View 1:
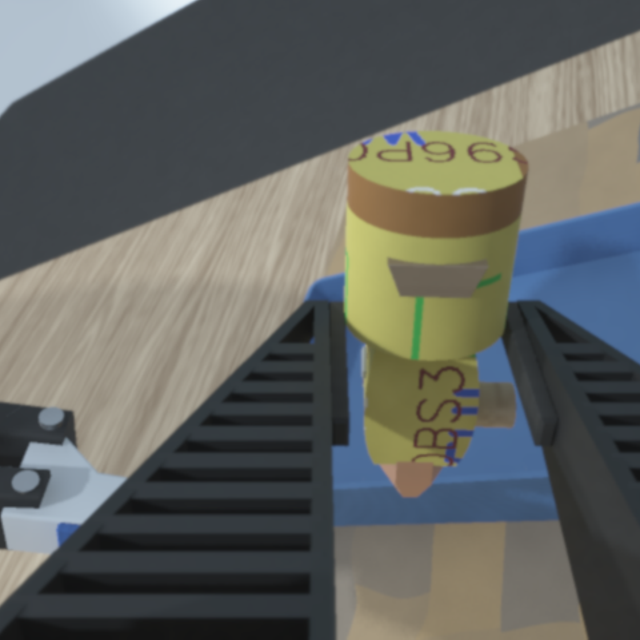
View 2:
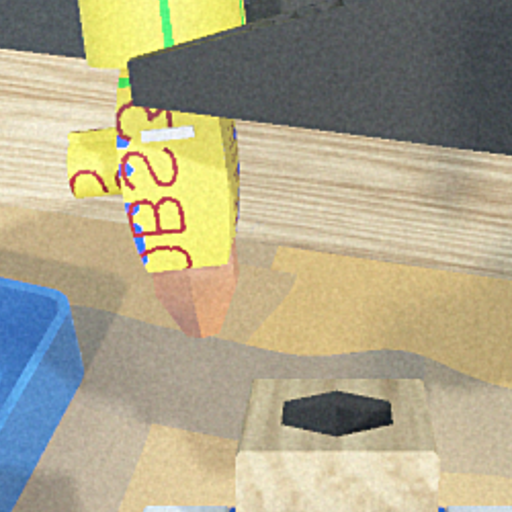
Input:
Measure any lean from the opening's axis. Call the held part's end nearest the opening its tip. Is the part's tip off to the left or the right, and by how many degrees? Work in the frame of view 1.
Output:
The right, 4°
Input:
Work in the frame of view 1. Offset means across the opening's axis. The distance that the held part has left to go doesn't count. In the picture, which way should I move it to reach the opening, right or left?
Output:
left
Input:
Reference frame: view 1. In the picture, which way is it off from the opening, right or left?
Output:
right
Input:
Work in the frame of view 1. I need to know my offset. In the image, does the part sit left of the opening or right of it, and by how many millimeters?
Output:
Right of it, 25.9 mm
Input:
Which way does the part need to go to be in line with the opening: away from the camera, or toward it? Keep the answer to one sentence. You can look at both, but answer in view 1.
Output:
It needs to go toward the camera.
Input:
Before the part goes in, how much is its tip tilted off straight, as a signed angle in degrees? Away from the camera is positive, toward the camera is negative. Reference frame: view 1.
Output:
-6°
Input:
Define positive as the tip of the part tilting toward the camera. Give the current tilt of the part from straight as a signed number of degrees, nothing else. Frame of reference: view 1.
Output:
6
